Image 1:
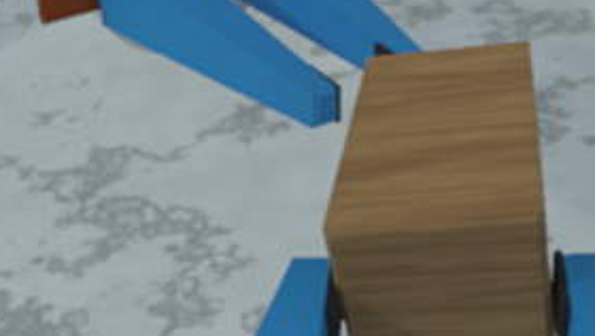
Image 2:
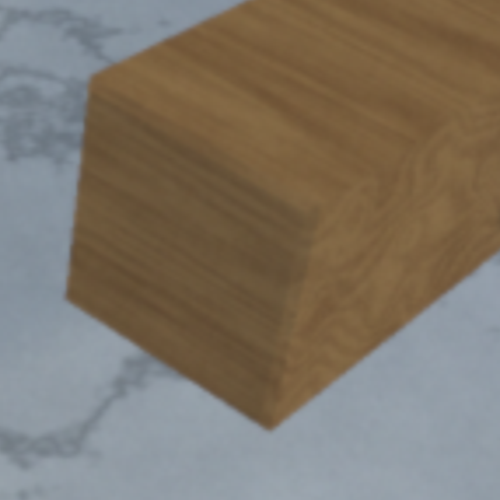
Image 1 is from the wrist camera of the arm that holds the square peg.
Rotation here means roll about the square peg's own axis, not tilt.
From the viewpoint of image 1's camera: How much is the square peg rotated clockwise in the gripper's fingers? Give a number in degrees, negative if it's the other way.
-7

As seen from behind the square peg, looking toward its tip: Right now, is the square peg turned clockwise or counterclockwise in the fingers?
counterclockwise

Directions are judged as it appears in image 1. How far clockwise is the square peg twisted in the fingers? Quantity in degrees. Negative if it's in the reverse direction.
-7
